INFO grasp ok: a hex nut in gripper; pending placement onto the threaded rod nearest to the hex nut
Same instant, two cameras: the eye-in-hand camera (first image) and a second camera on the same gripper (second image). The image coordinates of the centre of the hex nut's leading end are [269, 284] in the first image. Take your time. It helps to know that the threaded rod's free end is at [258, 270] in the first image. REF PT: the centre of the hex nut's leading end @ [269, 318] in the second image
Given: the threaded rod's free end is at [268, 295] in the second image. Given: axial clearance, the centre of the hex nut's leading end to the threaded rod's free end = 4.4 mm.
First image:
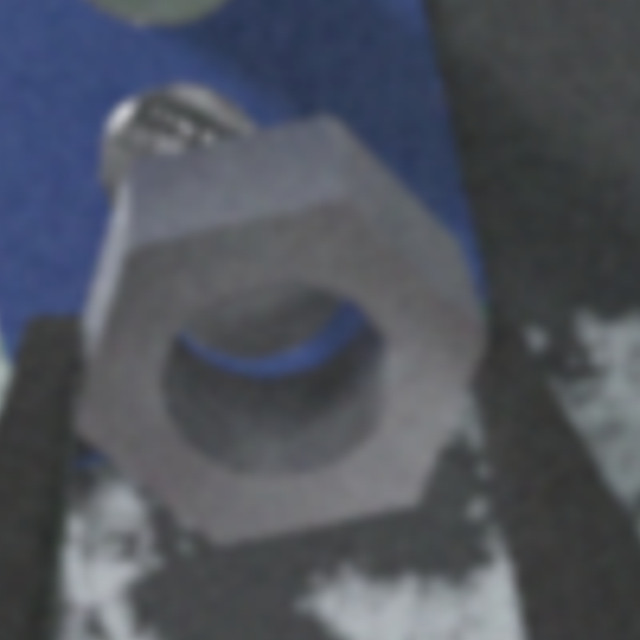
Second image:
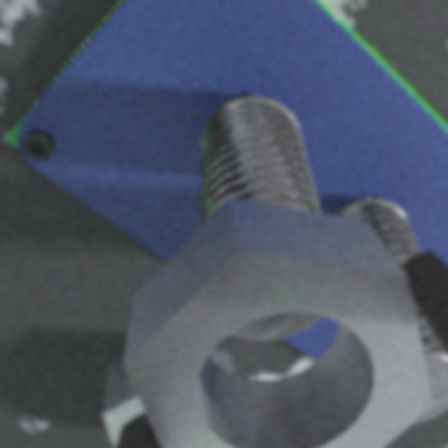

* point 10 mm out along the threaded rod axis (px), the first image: [282, 303]
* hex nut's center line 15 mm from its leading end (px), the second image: [284, 380]
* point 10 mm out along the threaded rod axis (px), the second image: [273, 347]
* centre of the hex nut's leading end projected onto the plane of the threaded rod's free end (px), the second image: [267, 296]
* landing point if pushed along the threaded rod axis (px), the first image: [259, 270]

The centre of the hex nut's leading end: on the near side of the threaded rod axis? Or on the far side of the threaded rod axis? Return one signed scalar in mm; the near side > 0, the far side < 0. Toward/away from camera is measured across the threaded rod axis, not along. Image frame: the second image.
-0.1

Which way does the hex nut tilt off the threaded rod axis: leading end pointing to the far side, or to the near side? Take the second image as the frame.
far side

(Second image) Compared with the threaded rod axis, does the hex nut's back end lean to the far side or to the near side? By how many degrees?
near side, 15 deg
